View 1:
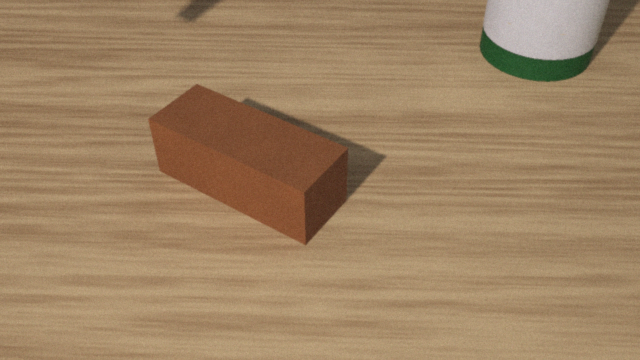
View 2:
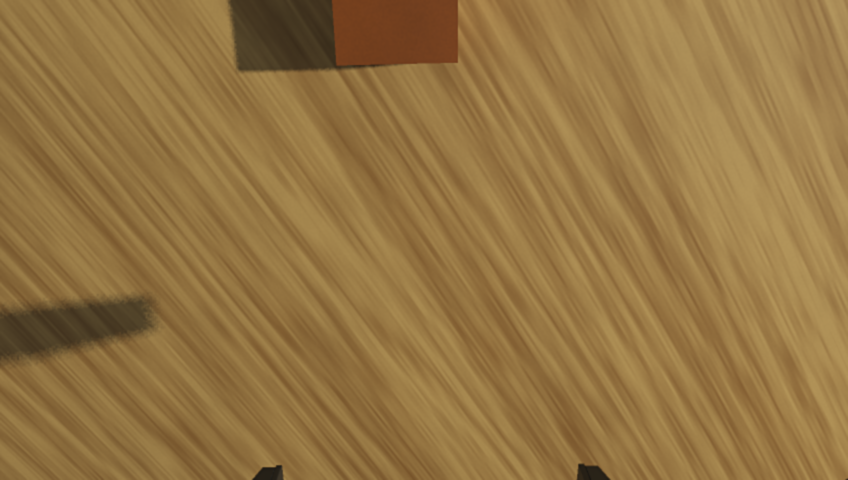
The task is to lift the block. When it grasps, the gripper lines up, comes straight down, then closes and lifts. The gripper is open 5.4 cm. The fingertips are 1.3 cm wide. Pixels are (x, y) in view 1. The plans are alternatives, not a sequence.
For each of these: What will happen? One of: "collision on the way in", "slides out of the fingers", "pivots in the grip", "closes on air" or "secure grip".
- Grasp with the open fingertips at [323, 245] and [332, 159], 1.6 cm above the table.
slides out of the fingers
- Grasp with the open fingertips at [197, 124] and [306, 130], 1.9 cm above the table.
collision on the way in
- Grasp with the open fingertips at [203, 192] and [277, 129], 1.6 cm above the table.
secure grip
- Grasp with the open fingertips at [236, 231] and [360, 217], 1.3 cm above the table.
slides out of the fingers
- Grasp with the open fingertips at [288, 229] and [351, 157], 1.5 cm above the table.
secure grip
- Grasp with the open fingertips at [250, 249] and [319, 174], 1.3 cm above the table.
collision on the way in
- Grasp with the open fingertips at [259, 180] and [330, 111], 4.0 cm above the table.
closes on air
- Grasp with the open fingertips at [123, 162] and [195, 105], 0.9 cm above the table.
closes on air
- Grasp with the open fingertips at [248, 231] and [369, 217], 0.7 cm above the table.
slides out of the fingers
